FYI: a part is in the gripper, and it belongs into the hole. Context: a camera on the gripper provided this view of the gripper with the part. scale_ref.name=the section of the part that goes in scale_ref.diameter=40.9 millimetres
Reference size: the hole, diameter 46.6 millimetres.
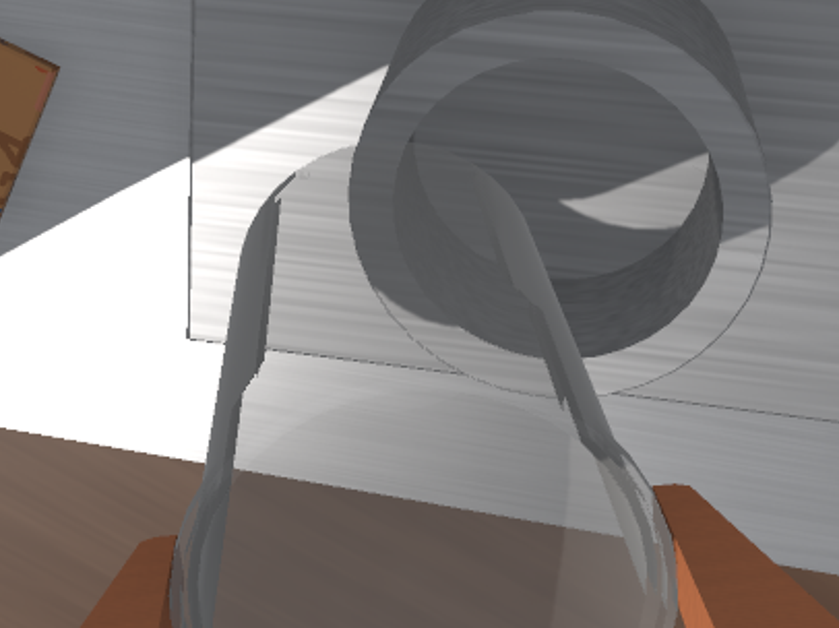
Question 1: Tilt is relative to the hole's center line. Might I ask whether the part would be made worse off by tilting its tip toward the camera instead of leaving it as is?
No
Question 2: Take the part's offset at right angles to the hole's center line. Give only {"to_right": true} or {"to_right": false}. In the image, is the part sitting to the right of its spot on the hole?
{"to_right": false}
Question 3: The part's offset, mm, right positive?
-20.9 mm
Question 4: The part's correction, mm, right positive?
20.9 mm
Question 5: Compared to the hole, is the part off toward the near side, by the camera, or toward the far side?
Toward the far side, 7.9 mm.
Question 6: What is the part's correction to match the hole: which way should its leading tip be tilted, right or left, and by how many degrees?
Right, 10 degrees
